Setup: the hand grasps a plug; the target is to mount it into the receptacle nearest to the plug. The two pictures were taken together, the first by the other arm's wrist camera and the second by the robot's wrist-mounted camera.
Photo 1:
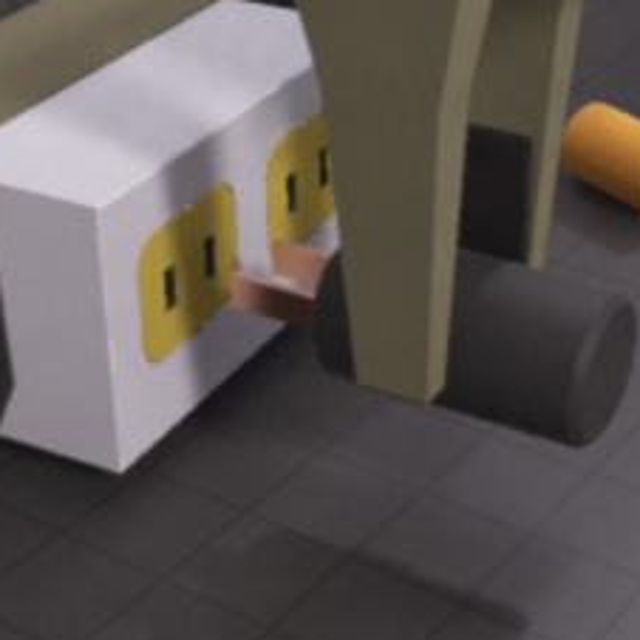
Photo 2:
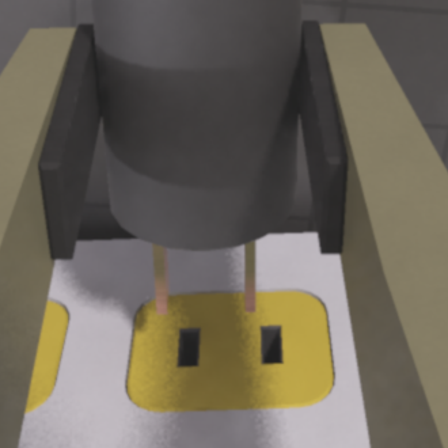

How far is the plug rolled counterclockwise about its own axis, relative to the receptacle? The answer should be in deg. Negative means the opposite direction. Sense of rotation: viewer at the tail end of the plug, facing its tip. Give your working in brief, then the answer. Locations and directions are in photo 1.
Across its tip, its midline runs from [251, 255] to [253, 287]
Matched to the receptacle, that would run from [252, 255] to [253, 288]
So it's rolled about 1° counterclockwise
=> 1
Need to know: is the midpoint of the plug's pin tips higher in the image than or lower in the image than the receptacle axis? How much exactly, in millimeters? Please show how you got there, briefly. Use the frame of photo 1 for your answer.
Tip at [252, 271], receptacle at [190, 272]
Gap along the axis ≈ 10.7 mm
Pushed straight in, it lands at [199, 258]
Its miss has a component of 16.0 px toward the top of the picture
Scale that way ≈ 5.8 px/mm
Offset = 16.0 / 5.8 = 2.8 mm
=> higher, 2.8 mm
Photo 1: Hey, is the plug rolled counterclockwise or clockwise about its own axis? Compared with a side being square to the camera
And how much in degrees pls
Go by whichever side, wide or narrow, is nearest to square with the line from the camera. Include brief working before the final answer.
Across its tip, its midline runs from [251, 255] to [253, 287]
Square to the camera, that would run from [257, 254] to [247, 289]
So it's rolled about 35° counterclockwise
=> counterclockwise, 35°
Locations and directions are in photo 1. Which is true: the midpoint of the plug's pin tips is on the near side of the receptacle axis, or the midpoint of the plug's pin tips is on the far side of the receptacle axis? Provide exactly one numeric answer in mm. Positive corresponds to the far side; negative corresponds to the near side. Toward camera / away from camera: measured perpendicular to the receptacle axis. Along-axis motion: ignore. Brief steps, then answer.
Photo 1: tip at [252, 271], receptacle at [190, 272]
Photo 2: tip at [206, 300], receptacle at [230, 345]
Let g be the gap along the axis, d the offset away from photo 1's camera, and s the offset downward in photo 1
s ≈ -2.8 mm
In photo 1 it looks 10.1 mm out along the axis: 0.87 g + 0.49 d = 10.1
In photo 2 it looks -3.0 mm across the axis (right is positive): -0.81 d + 0.59 s = -3.0
Solving: g = 10.7 mm, d = 1.7 mm
=> 1.7
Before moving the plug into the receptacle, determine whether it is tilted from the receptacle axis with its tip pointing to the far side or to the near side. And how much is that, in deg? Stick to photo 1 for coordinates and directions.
far side, 2°
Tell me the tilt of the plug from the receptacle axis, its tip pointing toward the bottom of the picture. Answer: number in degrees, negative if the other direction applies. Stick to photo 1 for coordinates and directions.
-1
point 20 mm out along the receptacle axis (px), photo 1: [292, 298]
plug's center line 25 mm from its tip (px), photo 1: [380, 308]
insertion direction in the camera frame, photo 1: [-0.90, -0.24, 0.36]
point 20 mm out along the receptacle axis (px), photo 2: [223, 243]
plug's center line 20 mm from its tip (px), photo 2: [203, 189]
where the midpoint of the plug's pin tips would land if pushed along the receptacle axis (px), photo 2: [210, 353]
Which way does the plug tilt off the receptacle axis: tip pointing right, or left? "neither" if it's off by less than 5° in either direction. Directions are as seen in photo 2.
neither
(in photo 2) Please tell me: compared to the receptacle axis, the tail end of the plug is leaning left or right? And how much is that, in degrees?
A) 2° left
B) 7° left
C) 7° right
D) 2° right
D
